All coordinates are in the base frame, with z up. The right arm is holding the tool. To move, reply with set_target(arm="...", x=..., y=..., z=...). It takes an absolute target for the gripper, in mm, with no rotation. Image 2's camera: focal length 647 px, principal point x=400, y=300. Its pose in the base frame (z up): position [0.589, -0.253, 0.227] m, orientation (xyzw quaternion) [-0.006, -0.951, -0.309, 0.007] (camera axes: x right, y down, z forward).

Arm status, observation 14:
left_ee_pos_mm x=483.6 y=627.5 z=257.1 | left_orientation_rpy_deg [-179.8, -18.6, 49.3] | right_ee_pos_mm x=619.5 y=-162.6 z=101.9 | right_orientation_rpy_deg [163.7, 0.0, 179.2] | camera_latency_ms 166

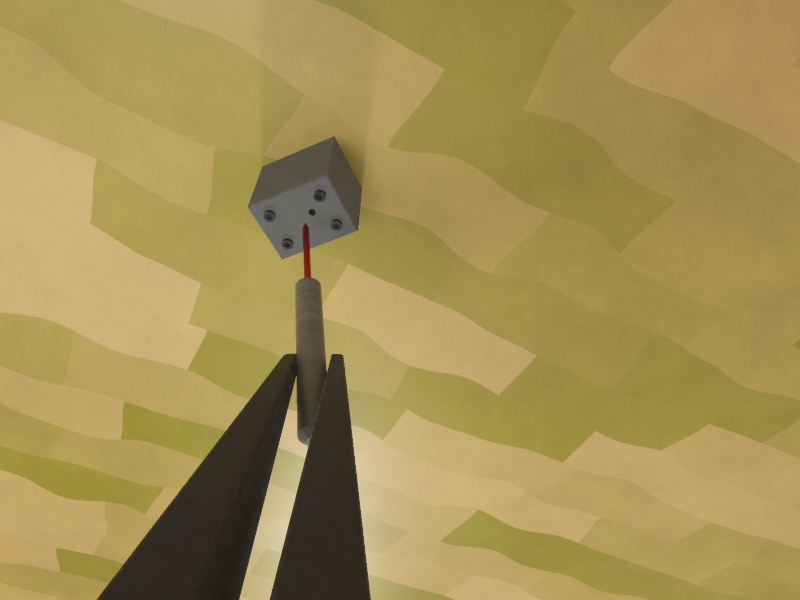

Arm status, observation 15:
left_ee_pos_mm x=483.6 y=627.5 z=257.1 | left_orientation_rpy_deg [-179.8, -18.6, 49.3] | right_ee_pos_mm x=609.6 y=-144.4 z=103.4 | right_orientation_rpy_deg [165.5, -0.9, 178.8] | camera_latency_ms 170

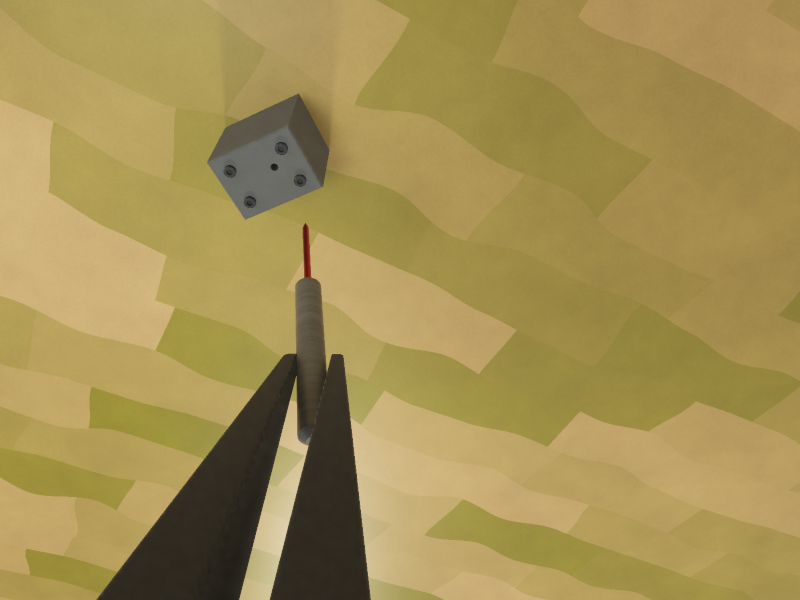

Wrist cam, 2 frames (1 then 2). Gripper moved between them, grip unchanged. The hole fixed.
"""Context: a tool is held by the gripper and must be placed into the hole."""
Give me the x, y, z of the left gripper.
x=483.6 y=627.5 z=257.1
